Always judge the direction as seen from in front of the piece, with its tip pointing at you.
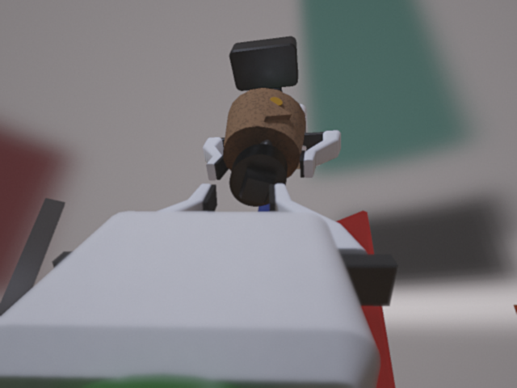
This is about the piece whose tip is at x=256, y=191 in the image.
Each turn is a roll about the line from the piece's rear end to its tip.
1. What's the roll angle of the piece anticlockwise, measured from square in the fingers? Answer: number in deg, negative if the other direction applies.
-23

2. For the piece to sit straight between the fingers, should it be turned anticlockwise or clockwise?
Anticlockwise

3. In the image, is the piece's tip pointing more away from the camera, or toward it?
Toward
